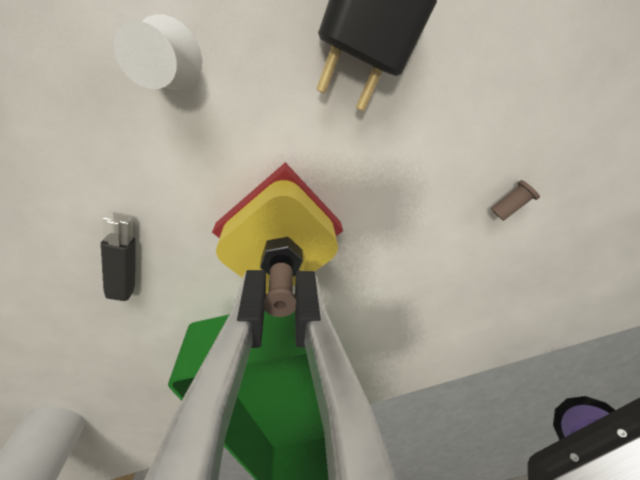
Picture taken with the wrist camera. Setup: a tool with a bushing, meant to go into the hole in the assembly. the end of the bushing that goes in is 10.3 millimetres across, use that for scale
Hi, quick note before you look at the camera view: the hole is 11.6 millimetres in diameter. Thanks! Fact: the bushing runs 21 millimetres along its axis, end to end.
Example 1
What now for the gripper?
It's lined up and straight, so push it straight in.
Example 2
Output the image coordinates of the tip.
(281, 271)
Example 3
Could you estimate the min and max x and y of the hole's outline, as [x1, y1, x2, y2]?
[269, 254, 293, 273]
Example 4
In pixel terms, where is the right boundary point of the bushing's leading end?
(292, 271)
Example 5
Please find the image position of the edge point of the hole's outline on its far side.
(281, 273)
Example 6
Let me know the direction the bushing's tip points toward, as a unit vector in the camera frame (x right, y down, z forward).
[-0.09, -0.55, 0.83]
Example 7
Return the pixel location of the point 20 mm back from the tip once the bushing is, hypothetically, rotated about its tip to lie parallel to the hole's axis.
(280, 302)
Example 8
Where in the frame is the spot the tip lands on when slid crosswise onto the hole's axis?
(281, 271)
